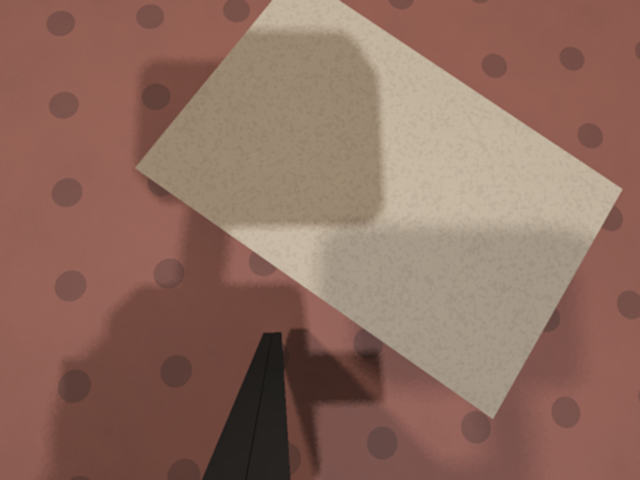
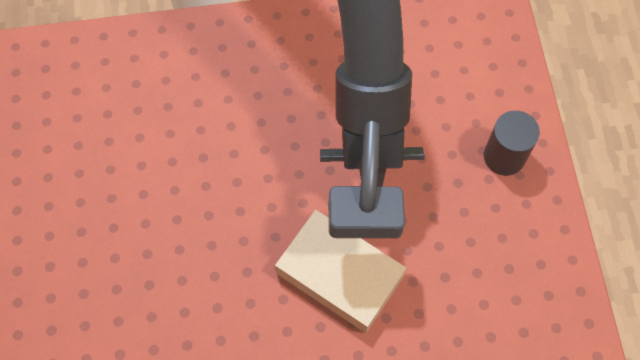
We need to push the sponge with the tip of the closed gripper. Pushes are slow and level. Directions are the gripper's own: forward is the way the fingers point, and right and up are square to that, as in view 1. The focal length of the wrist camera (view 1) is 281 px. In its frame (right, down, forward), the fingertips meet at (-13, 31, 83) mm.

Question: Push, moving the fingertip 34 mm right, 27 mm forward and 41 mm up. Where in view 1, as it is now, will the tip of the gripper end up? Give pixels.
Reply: (382, 183)

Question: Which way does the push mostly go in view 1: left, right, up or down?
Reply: up

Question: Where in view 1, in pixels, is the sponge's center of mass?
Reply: (373, 194)

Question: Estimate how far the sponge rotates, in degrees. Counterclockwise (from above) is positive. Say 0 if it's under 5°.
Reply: 0

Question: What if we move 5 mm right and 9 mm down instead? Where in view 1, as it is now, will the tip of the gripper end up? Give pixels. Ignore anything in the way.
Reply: (292, 365)

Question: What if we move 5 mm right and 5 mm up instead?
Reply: (292, 331)
